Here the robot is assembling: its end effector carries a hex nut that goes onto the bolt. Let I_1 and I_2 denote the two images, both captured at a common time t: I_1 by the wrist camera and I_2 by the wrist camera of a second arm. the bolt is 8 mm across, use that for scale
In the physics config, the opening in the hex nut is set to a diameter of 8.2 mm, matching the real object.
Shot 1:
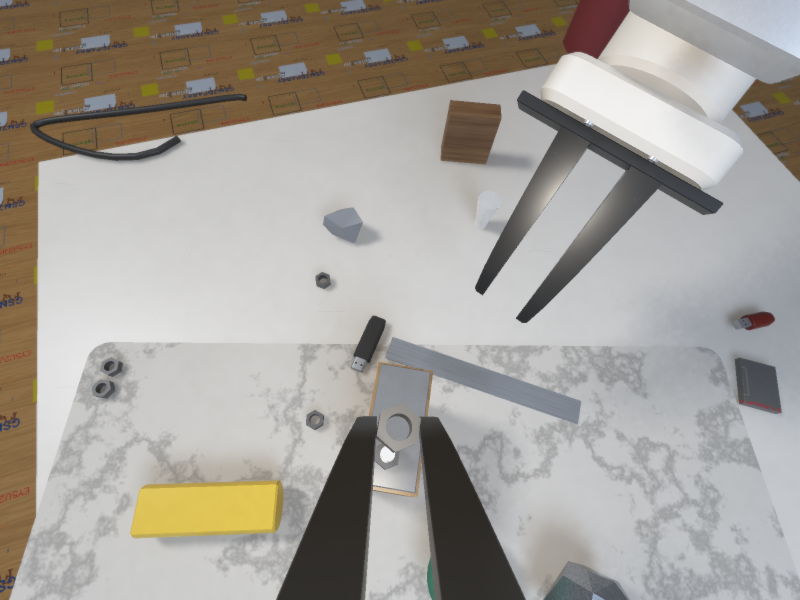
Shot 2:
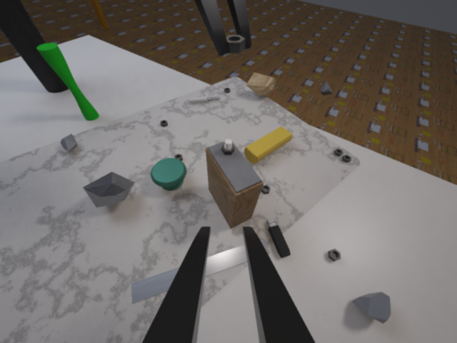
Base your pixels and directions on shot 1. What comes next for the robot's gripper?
Tilt the hex nut's upper end 3 deg left and 2 deg up in the image, pivoting on its lower end. Then guide it straight on.
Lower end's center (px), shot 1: (396,429)
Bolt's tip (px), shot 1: (387,453)
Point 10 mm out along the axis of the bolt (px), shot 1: (388,451)
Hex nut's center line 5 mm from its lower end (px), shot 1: (398,427)
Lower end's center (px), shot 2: (234,49)
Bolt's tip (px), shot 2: (228,141)
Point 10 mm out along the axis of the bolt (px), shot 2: (228,134)
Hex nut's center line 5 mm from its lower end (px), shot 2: (234,41)
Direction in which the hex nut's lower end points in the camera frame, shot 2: [0.02, 0.59, 0.81]
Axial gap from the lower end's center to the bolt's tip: 90.2 mm
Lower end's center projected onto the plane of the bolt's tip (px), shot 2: (228,141)
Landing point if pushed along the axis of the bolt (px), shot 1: (387,453)
